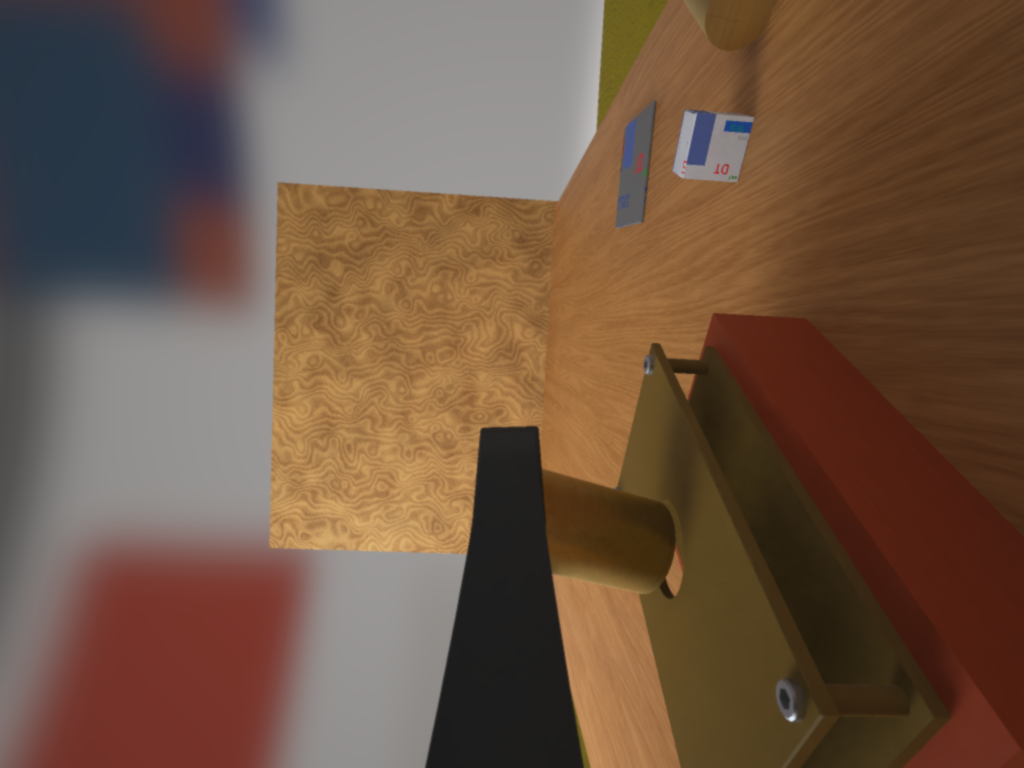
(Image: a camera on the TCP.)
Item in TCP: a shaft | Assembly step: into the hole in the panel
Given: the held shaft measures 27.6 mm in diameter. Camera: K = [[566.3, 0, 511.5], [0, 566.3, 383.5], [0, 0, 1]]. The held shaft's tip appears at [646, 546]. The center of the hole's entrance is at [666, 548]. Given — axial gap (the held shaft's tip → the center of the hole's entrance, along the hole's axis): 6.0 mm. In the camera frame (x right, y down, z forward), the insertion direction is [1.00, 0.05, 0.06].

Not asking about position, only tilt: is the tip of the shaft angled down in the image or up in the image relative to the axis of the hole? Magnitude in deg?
10.2° down
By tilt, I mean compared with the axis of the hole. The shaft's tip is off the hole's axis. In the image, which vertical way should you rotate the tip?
Up
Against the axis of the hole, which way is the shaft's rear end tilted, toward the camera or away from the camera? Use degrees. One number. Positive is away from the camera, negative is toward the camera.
-17.3
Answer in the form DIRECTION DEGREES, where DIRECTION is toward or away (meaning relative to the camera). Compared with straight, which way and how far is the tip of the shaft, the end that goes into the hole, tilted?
away 17.3
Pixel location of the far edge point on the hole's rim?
[652, 547]
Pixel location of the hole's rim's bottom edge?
[668, 598]
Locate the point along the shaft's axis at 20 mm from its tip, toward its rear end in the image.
[588, 531]
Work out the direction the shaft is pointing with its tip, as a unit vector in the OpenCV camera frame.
[0.91, 0.29, 0.29]
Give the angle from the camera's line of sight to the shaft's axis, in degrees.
56.5
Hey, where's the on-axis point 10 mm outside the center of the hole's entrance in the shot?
[633, 547]
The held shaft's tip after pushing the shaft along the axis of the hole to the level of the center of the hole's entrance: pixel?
[666, 546]
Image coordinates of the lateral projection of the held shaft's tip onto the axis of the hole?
[646, 547]
